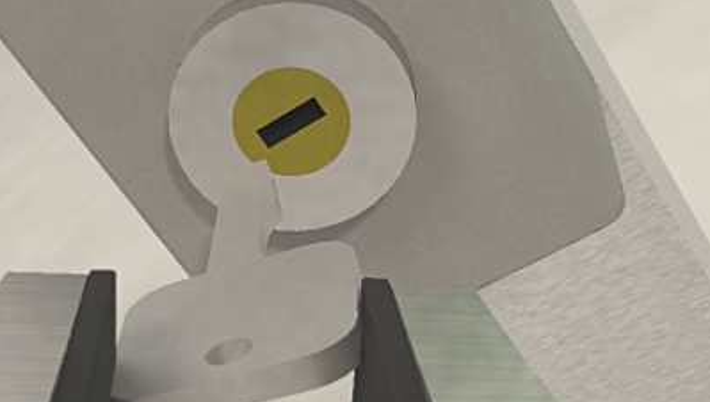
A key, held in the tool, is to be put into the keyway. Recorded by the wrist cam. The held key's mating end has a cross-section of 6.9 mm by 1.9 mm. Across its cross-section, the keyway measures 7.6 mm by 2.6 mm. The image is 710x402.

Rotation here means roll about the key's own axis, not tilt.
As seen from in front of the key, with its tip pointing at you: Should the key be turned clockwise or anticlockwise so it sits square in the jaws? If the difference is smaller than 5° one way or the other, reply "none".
Anticlockwise
